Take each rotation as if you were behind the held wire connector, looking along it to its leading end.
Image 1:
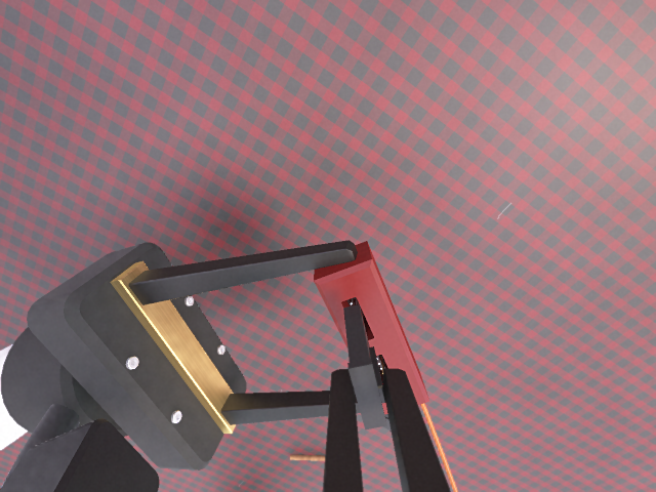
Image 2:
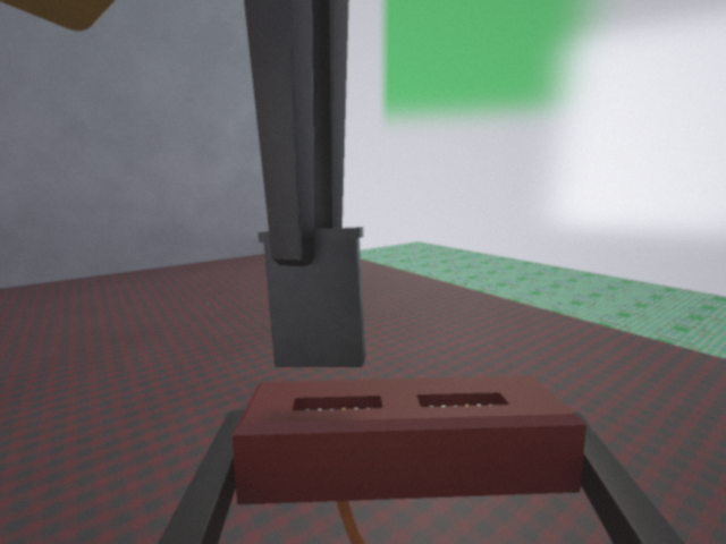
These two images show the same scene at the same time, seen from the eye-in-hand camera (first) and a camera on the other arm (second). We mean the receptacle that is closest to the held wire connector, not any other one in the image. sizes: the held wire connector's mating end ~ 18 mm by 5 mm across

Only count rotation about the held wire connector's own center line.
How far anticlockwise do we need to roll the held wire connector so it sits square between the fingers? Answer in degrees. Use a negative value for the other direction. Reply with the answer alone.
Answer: -12.7
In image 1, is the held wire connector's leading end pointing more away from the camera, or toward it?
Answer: away
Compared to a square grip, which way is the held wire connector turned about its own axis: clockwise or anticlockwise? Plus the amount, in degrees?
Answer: 12.7 degrees anticlockwise
